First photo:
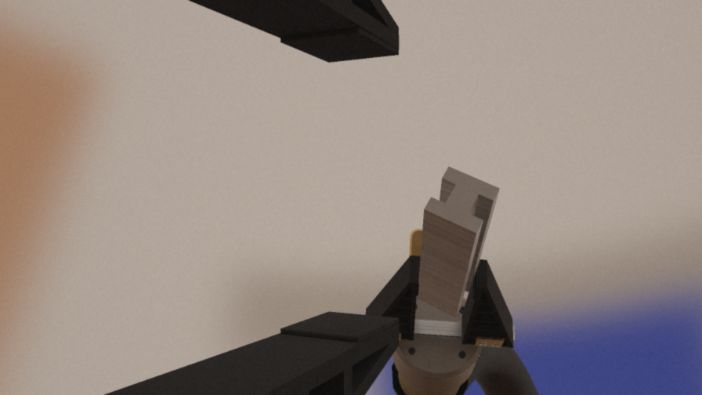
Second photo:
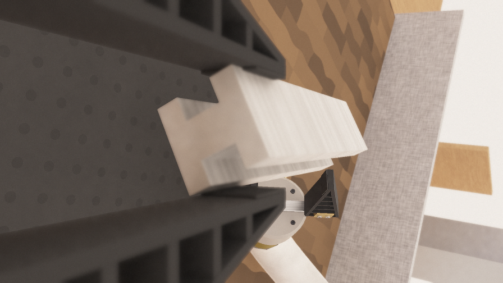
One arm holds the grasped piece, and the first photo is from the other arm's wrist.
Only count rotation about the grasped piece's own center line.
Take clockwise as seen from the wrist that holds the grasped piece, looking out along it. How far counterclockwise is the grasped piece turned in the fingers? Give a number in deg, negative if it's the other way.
24.6
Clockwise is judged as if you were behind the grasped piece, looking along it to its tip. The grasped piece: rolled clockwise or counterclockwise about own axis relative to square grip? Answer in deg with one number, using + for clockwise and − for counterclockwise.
-24.6
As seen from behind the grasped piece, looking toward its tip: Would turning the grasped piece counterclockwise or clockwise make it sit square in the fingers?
clockwise
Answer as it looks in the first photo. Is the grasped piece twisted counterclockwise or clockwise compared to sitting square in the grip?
clockwise
